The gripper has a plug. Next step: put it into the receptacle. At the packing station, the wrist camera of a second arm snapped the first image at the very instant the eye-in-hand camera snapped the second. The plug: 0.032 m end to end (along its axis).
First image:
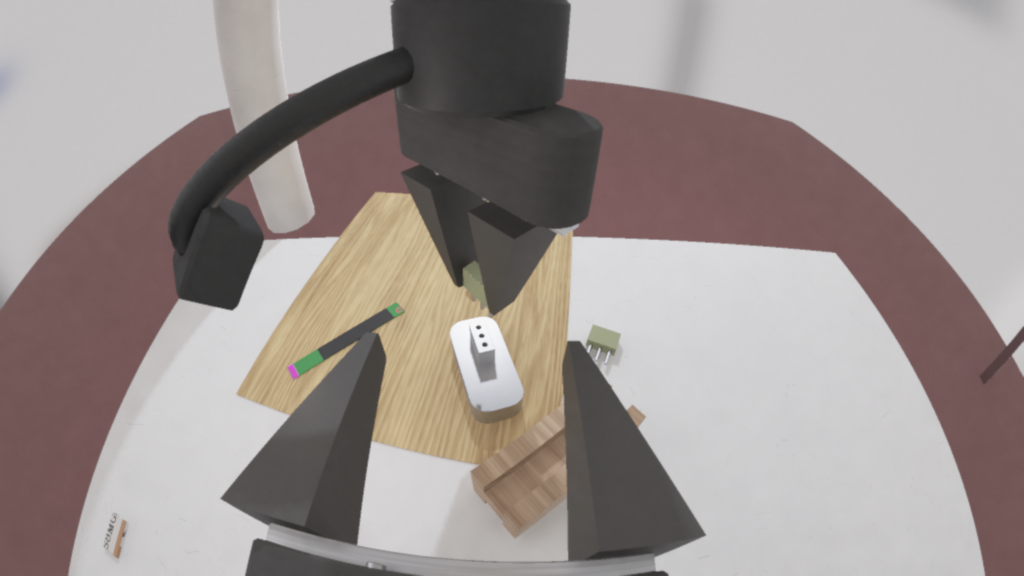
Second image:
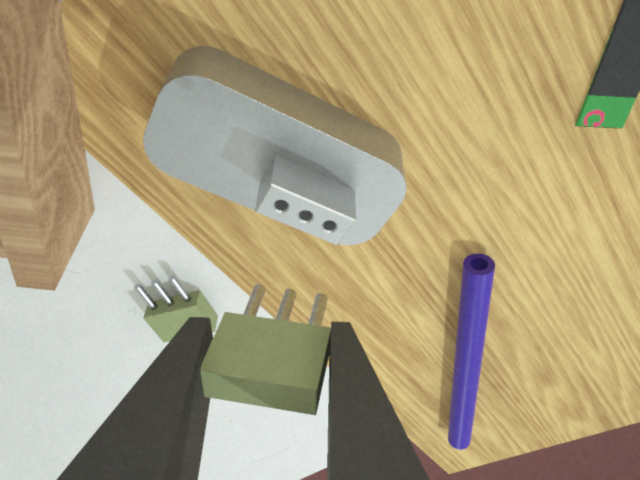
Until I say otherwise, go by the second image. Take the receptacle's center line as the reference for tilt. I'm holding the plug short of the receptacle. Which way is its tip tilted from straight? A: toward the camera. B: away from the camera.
B
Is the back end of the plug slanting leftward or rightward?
It slants leftward.
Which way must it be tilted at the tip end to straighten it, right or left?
left
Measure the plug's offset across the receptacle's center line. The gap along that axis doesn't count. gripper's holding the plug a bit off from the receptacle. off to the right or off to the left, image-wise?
to the left
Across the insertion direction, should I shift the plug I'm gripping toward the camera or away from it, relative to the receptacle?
I should shift it away from the camera.
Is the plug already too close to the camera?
Yes
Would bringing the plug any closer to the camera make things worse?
Yes
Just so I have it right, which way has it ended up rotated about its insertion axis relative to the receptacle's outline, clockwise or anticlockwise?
Anticlockwise
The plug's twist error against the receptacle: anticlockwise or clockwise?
The twist error is anticlockwise.
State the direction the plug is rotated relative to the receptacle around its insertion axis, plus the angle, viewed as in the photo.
counterclockwise, 27°
